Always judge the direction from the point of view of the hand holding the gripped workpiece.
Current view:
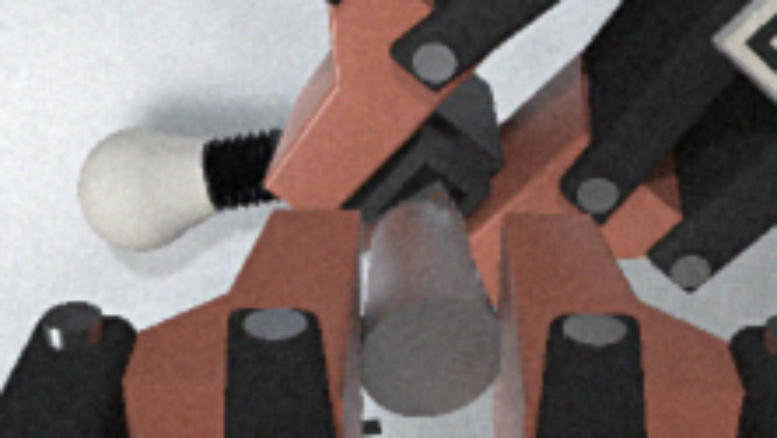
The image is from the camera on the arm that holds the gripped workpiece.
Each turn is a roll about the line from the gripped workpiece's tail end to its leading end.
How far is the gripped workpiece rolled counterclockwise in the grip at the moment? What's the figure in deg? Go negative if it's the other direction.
+31
